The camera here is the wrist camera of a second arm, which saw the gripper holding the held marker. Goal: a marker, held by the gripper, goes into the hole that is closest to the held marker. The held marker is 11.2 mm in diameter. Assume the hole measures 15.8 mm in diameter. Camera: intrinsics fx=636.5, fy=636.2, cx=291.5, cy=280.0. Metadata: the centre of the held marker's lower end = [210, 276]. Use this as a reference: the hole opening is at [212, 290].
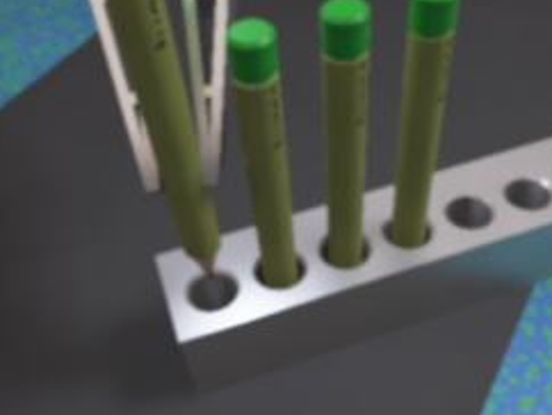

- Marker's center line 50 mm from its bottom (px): [176, 152]
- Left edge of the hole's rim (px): [188, 296]
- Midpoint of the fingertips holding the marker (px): [185, 189]
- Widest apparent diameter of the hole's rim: 50 px
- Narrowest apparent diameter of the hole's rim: 38 px
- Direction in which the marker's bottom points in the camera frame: [0.07, 0.61, 0.79]
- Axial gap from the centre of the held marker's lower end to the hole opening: 7.8 mm
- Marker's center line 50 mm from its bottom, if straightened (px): [177, 151]
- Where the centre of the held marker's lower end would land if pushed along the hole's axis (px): [214, 291]

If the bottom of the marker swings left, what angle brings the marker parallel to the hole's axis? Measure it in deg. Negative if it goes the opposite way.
+0.2

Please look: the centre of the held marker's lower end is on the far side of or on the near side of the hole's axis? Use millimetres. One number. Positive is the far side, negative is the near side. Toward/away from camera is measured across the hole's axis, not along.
-0.9

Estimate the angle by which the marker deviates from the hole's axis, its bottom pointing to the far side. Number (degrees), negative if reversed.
+0.3
